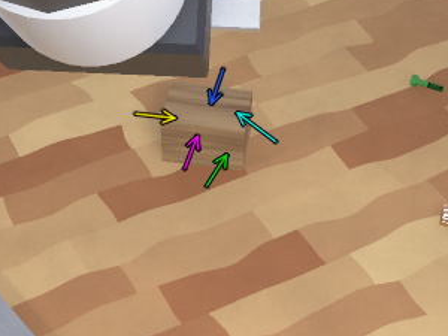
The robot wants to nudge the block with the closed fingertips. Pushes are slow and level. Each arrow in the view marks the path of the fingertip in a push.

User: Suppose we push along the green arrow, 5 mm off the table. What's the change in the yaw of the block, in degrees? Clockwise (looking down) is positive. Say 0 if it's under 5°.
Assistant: -15
